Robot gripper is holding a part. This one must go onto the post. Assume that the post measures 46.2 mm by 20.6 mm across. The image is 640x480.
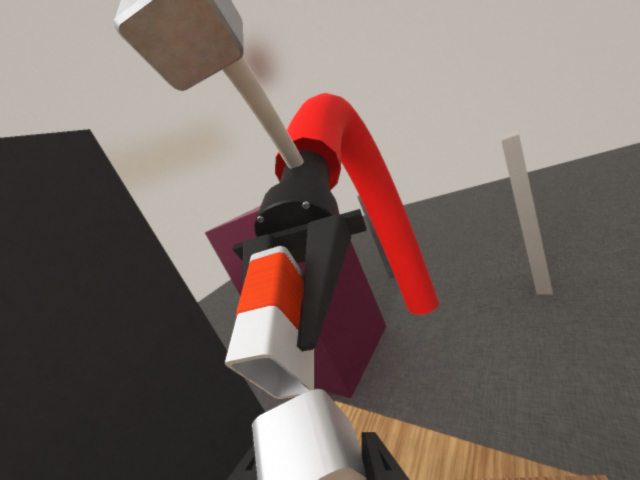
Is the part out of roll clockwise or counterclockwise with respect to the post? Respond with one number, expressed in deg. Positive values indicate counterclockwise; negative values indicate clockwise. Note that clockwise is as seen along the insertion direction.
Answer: -4
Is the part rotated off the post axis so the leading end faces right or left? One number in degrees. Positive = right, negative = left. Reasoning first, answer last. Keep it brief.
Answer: Leading end at (308, 423)
10 mm back along its center line: (316, 453)
If it were straight, that would be at (308, 455)
The difference has a component of 8.0 px right
At about 2.71 px/mm, that's 8.0 / 2.71 = 3.0 mm
Its rear end leans asin(3.0 / 10) = 17° that way, so its leading end points left
So: -17
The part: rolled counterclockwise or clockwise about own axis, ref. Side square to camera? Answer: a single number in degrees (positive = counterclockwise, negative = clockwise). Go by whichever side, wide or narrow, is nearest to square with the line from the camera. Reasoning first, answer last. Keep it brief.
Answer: Across its leading end, its midline runs from (277, 439) to (339, 407)
Square to the camera, that would run from (275, 437) to (340, 410)
So it's rolled about 14° counterclockwise
So: 14
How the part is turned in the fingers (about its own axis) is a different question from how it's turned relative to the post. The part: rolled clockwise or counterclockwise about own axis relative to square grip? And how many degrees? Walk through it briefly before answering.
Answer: Across its leading end, its midline runs from (277, 439) to (339, 407)
Square in the fingers, that would run from (274, 436) to (340, 411)
So it's rolled about 19° counterclockwise
So: Counterclockwise, 19°
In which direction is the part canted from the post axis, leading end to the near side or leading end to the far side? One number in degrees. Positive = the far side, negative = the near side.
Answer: 7
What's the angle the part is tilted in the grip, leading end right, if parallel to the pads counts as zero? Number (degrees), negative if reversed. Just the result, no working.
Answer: -18
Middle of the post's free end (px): (273, 379)
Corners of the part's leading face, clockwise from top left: (245, 422), (319, 384), (353, 423), (300, 451)
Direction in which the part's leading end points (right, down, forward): [-0.31, -0.56, 0.77]
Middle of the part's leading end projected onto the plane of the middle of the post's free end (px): (309, 382)
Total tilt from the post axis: 19°
